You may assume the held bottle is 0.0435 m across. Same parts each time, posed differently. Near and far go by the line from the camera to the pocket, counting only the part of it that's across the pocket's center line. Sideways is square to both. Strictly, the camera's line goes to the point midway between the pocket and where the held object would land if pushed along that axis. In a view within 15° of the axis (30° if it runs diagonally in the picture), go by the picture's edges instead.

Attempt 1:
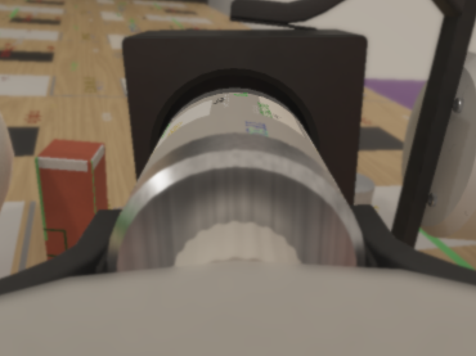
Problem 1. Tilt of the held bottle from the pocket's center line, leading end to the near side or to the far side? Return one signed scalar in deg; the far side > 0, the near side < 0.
0

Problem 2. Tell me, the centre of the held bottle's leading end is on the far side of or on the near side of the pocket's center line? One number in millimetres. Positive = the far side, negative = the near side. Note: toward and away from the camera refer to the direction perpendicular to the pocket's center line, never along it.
0.0

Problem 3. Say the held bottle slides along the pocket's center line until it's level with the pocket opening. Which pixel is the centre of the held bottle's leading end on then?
(235, 157)

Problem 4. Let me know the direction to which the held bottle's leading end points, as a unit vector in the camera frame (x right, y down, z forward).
[-0.04, -0.41, 0.91]

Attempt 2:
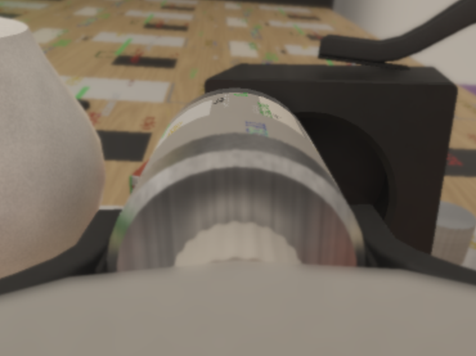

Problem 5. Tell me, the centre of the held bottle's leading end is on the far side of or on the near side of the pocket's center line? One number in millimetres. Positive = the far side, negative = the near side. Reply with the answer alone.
-1.1

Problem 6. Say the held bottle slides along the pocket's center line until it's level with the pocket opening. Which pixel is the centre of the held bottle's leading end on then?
(239, 159)

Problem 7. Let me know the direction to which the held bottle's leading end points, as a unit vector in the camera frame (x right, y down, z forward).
[-0.04, -0.41, 0.91]

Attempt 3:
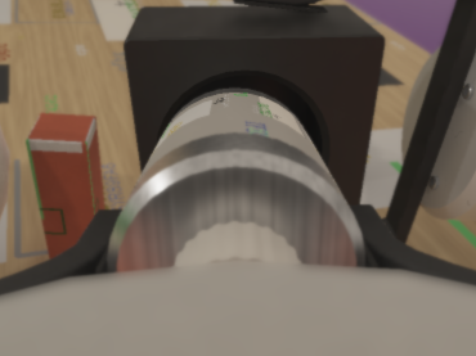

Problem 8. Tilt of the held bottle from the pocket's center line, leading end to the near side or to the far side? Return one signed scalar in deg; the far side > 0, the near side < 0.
11

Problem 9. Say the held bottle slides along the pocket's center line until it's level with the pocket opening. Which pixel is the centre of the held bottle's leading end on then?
(234, 158)

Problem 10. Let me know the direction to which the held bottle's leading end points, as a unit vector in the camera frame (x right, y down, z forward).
[-0.04, -0.41, 0.91]

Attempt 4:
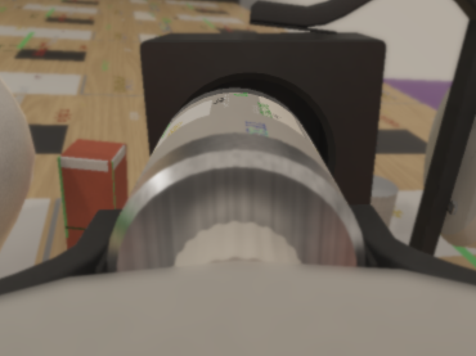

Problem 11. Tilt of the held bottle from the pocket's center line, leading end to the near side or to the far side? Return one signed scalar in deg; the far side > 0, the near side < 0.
1

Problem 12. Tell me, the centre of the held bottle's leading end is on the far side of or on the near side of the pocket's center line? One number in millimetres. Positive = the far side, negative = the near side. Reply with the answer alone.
-0.5

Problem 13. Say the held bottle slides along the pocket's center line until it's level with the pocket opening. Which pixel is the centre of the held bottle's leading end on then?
(236, 157)

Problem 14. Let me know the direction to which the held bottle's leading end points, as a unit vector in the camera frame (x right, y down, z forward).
[-0.04, -0.41, 0.91]

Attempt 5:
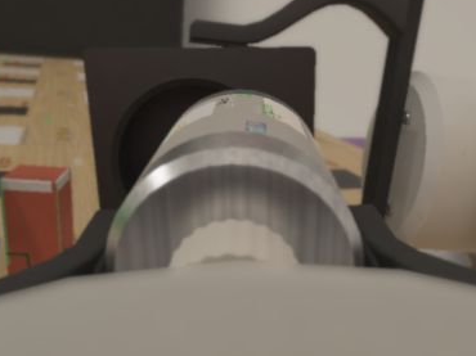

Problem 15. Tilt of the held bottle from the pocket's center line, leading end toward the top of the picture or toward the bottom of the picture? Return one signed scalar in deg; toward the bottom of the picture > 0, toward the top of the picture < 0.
-6

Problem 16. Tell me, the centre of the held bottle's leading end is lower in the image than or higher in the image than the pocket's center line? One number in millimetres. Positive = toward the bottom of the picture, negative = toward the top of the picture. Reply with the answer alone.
-1.5

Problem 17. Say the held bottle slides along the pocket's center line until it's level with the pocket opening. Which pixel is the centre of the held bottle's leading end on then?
(238, 158)

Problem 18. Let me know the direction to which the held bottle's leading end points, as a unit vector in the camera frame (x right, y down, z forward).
[0.00, -0.40, 0.92]

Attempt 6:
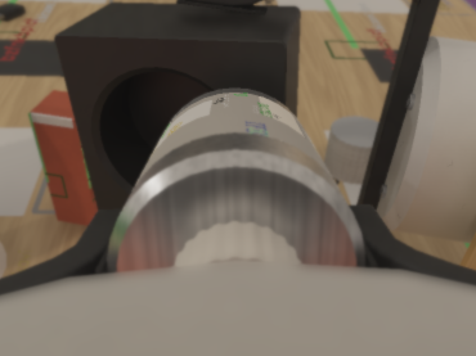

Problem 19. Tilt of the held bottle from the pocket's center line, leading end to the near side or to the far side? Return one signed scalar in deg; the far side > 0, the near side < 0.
17

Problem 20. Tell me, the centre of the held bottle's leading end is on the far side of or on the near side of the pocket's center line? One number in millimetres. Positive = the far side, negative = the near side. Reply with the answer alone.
-14.9

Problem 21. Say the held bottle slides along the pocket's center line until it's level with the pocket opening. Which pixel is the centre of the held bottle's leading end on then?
(244, 143)

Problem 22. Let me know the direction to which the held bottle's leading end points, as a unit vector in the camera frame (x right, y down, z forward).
[-0.04, -0.41, 0.91]

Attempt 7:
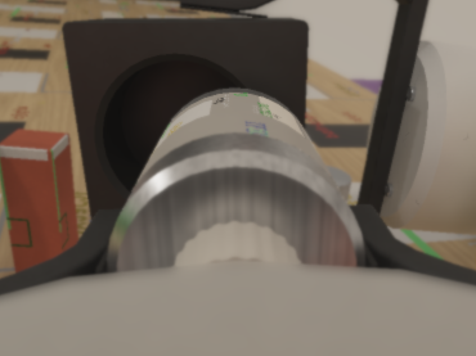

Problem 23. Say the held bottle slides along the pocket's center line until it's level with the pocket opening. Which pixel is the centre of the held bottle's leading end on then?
(235, 155)

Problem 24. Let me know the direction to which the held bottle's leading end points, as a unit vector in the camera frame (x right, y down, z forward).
[-0.04, -0.41, 0.91]

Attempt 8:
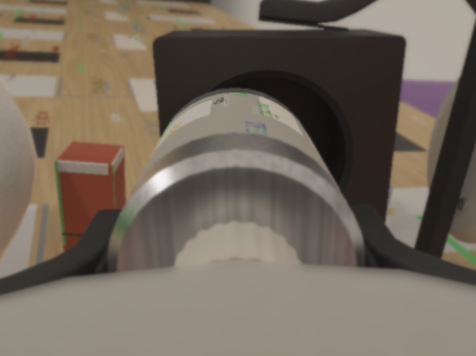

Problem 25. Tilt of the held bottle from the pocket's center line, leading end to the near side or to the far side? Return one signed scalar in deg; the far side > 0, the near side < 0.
0

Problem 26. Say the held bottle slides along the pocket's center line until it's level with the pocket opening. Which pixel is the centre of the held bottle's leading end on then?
(235, 161)

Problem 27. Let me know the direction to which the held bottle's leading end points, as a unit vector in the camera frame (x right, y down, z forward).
[-0.04, -0.41, 0.91]
